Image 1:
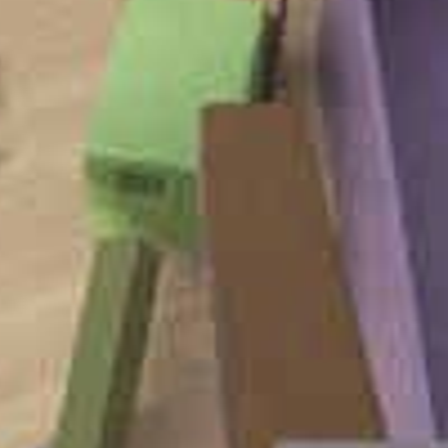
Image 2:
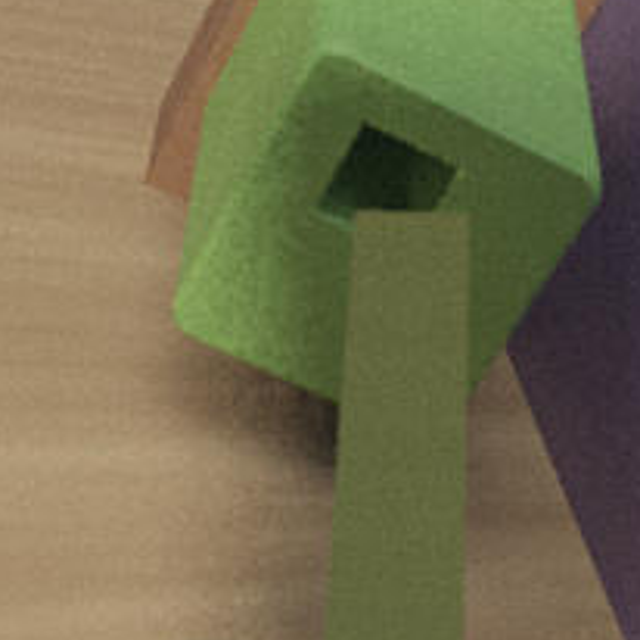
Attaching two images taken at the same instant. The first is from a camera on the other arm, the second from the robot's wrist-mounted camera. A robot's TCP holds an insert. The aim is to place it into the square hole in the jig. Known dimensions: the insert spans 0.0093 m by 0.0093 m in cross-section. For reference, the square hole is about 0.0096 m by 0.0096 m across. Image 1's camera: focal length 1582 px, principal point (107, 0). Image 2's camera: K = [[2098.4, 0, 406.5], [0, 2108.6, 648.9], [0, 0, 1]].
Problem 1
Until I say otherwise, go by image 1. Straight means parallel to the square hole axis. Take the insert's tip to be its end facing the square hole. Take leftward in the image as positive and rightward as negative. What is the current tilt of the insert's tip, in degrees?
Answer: 3°
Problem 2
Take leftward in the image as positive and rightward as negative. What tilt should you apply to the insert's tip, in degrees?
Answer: -3°
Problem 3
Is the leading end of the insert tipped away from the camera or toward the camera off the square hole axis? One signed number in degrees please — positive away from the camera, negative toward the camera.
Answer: -7
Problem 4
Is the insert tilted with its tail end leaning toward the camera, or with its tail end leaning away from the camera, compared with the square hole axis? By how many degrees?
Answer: 7 degrees away
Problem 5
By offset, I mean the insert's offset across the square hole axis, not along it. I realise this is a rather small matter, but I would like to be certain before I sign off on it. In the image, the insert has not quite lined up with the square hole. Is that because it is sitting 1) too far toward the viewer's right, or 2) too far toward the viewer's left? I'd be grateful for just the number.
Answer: 1
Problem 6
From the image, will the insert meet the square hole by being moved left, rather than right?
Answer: Yes
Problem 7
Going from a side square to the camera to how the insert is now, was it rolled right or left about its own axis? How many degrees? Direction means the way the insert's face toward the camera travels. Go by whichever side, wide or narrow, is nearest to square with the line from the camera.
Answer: Unclear from this view: somewhere between 49 degrees left and 6 degrees left. I'd look again from closer, or from another side.
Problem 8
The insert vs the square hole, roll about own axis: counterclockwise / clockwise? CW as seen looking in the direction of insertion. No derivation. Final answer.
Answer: Counterclockwise
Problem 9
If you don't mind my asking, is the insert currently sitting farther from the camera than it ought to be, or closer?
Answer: closer
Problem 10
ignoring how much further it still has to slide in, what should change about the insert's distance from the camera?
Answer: make it farther
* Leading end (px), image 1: (130, 246)
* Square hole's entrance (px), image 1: (141, 186)
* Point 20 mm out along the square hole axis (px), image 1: (118, 276)
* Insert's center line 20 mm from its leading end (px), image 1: (110, 347)
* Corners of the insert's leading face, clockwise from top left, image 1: (97, 237), (139, 235), (163, 255), (122, 256)
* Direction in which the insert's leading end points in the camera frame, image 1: [0.19, -0.85, 0.49]
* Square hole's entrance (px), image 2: (387, 191)
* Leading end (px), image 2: (412, 256)
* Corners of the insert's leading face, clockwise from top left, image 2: (355, 209), (469, 211), (467, 302), (357, 300)
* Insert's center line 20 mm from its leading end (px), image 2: (405, 416)
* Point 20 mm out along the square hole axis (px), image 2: (385, 308)
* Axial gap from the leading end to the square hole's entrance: 14.7 mm
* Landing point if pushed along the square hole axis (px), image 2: (412, 173)
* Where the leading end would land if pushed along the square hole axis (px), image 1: (147, 181)
